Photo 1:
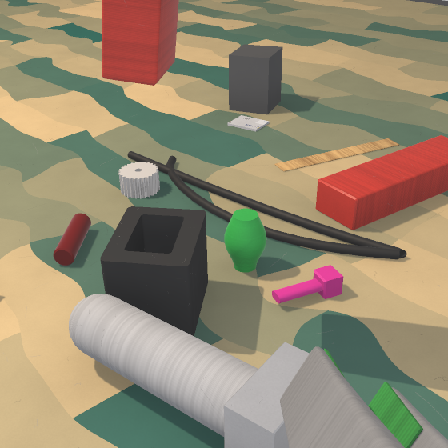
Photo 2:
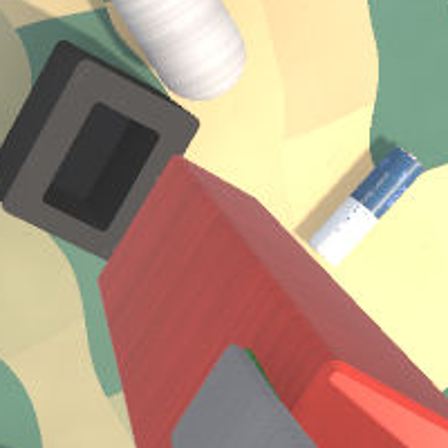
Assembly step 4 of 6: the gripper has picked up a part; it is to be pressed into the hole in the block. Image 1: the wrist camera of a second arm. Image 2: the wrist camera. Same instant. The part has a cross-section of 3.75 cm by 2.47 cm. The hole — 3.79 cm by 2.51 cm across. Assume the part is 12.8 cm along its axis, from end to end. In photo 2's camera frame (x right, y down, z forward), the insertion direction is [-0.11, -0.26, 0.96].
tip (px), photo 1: (139, 70)
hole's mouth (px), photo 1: (155, 232)
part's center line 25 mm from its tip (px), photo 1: (141, 12)
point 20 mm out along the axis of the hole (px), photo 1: (152, 200)
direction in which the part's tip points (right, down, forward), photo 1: [-0.07, 0.84, 0.54]
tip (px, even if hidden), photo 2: (177, 241)
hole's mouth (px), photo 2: (100, 167)
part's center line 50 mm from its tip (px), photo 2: (215, 312)
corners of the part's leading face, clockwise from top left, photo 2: (175, 157), (255, 202), (178, 322), (100, 280)
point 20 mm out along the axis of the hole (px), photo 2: (113, 184)
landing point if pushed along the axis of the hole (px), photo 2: (106, 155)
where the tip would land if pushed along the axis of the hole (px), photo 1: (154, 237)

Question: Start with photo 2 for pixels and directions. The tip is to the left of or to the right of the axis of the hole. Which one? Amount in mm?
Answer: right, 1.8 mm

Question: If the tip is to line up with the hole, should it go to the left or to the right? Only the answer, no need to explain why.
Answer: left

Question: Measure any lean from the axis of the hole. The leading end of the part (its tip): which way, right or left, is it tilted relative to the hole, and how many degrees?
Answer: Right, 6°

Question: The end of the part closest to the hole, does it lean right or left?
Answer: It leans right.

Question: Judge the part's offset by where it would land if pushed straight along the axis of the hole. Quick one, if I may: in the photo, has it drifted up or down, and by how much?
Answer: Up, 4.3 mm

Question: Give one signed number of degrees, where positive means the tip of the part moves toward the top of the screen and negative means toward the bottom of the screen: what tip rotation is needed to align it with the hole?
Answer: 3

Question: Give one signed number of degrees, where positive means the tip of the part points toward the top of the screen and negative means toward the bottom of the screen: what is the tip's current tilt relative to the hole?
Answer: -3
